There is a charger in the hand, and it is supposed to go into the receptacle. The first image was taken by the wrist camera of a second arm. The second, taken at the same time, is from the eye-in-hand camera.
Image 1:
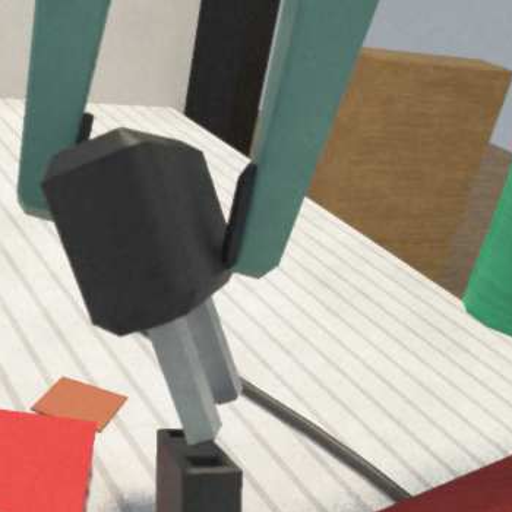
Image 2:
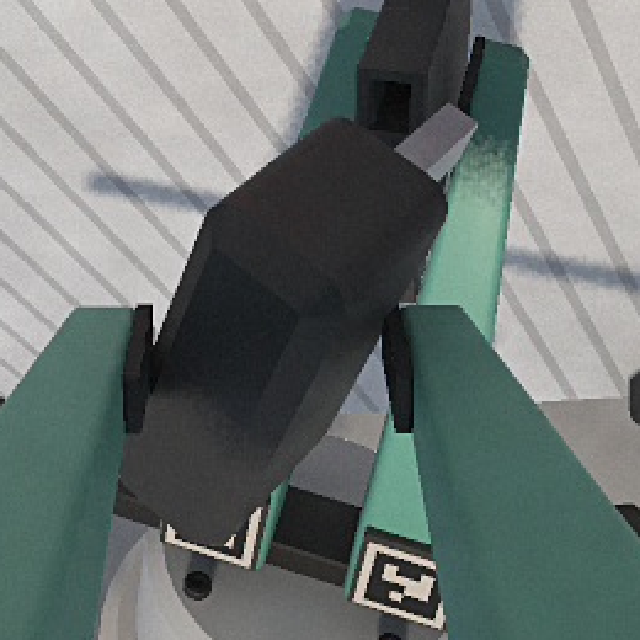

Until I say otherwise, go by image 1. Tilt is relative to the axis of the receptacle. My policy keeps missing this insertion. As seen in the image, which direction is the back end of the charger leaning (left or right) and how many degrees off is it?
Left, 20 degrees
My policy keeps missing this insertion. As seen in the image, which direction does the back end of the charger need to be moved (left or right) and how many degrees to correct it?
Right, 20 degrees
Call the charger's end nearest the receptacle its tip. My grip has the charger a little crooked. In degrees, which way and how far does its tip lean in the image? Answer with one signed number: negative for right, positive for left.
-20°
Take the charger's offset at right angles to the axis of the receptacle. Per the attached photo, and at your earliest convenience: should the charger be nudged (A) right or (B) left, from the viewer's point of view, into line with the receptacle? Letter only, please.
B
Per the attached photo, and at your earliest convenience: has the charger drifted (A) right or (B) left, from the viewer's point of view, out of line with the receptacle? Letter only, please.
A
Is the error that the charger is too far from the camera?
Yes
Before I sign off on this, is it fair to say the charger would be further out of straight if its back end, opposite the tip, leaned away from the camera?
No
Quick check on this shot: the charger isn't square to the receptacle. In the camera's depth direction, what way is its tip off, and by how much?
Away from the camera, 4°
